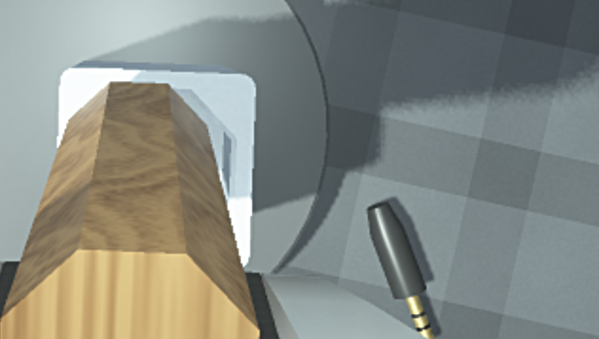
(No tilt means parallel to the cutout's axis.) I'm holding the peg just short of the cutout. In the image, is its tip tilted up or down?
Up
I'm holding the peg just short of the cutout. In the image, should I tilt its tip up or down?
Down
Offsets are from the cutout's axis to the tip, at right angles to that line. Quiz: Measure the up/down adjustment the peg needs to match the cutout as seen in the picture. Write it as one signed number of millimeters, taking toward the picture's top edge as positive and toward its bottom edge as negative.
-4.5 mm
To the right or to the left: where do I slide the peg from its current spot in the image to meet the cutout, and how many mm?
To the right, 3.6 mm
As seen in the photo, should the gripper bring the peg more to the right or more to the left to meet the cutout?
It should bring it more to the right.
